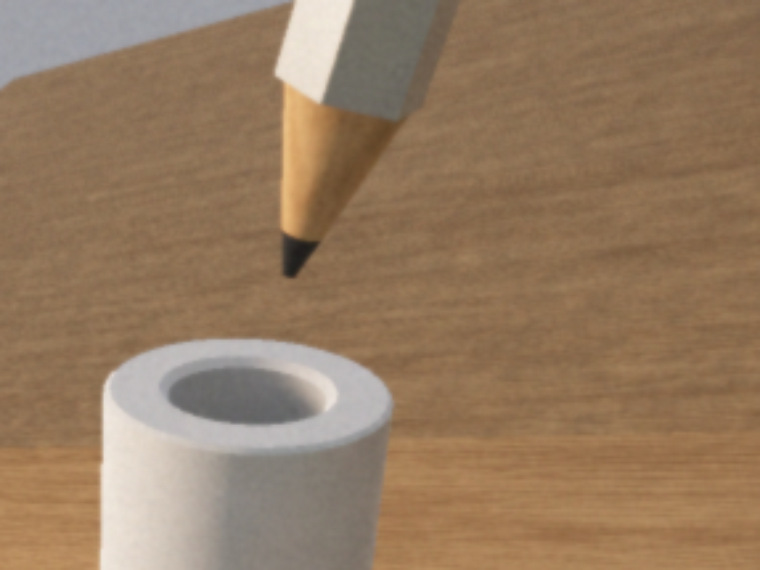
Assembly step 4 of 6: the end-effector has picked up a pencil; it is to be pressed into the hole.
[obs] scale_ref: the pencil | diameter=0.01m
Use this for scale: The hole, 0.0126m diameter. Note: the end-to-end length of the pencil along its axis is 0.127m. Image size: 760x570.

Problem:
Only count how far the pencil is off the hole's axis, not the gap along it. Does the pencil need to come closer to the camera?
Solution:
No.

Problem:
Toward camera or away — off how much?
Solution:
8 mm toward the camera.

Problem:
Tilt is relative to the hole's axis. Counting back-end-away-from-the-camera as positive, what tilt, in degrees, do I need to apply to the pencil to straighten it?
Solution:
4 degrees

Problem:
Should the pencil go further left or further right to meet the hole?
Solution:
left

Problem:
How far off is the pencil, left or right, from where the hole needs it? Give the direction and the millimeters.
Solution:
2 mm right

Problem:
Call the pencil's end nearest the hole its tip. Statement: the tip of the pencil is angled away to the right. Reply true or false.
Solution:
false

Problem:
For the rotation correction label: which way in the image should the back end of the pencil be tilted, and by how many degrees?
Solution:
Left, 13°

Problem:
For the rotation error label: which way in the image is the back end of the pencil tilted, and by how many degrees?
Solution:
Right, 13°
